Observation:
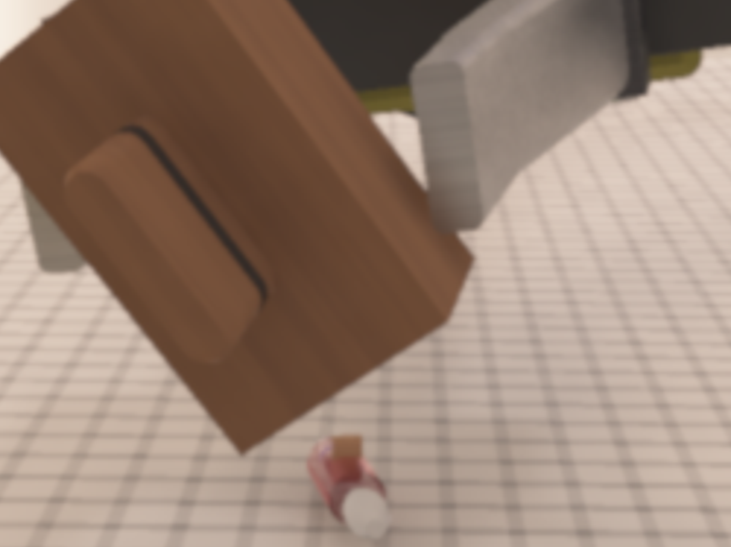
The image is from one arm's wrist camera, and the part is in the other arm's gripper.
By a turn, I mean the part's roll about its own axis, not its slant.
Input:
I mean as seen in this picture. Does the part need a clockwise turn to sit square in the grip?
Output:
yes

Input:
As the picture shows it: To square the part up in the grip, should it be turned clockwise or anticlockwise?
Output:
clockwise

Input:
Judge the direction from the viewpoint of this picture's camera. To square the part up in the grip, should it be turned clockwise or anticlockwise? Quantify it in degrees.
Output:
clockwise, 28°

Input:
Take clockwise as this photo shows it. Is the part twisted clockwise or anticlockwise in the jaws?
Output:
anticlockwise
